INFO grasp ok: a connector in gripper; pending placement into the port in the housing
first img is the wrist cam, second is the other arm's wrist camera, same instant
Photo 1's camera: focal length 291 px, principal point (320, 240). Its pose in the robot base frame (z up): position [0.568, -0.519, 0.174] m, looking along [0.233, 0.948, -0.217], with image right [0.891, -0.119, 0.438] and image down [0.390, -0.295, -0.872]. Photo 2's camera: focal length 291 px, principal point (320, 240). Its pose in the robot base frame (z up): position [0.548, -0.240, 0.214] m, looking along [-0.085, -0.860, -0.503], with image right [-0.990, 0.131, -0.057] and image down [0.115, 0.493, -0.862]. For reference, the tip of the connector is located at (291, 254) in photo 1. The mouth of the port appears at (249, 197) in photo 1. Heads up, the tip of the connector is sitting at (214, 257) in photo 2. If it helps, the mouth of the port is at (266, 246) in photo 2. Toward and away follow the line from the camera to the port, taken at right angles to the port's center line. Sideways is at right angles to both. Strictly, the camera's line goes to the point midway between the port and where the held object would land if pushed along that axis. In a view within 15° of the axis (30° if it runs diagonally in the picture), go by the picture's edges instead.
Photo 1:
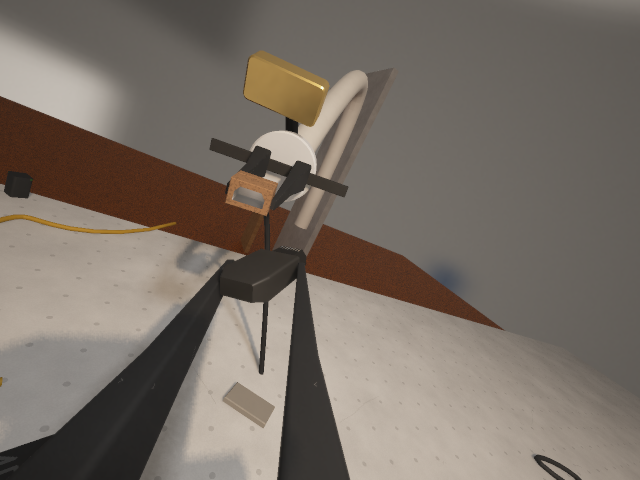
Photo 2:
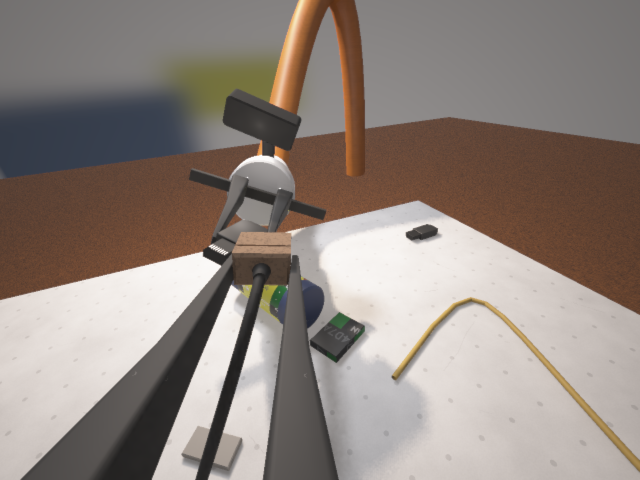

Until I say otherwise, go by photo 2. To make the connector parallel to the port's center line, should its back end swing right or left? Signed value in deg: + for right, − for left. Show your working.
Tip at (214, 257)
30 mm back along its center line: (244, 237)
If it were straight, that would be at (226, 236)
The difference has a component of 17.7 px right
At about 1.62 px/mm, that's 17.7 / 1.62 = 10.9 mm
Its back end leans asin(10.9 / 30) = 21° that way, so its tip points left
Answer: -21

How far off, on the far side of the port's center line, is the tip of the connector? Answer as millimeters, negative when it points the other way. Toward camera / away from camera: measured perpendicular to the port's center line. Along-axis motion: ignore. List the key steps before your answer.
Photo 2: tip at (214, 257), port at (266, 246)
Photo 1: tip at (291, 254), port at (249, 197)
Let g be the gap along the axis, d the offset away from photo 2's camera, and s the offset to the right in photo 2
s ≈ -21.8 mm
In photo 2 it looks -11.3 mm out along the axis: 0.42 g - 0.89 d - 0.17 s = -11.3
In photo 1 it looks 9.1 mm out along the axis: 0.31 g + 0.68 d + 0.67 s = 9.1
Solving: g = 19.4 mm, d = 26.0 mm
Answer: 26.0

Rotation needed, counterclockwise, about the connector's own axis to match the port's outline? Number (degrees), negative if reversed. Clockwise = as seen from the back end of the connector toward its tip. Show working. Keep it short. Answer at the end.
Across its tip, its midline runs from (202, 250) to (227, 263)
Matched to the port, that would run from (202, 254) to (227, 259)
So it's rolled about 16° counterclockwise
Answer: -16

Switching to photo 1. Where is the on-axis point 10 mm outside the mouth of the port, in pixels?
(245, 202)

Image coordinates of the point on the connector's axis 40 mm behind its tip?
(246, 283)

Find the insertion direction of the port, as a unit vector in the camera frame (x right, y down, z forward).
[-0.03, -0.38, 0.93]

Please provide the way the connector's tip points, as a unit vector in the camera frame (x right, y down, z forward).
[0.35, -0.22, 0.91]

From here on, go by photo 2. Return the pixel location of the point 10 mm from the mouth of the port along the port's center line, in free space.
(268, 238)

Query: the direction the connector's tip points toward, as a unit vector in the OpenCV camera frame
[-0.32, 0.36, -0.88]

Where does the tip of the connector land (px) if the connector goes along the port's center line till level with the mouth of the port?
(204, 274)

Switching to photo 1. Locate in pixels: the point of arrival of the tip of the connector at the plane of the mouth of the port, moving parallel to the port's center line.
(294, 240)

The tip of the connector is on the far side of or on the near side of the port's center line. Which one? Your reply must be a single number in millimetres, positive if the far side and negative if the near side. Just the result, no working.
13.5
